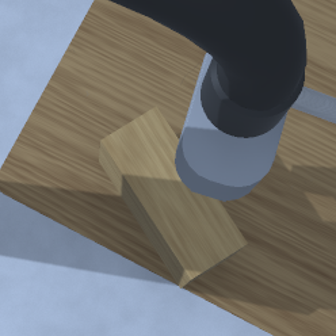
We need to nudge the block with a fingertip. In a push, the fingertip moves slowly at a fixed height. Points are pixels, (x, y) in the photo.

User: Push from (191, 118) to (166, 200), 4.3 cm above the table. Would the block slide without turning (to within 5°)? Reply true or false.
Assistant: false
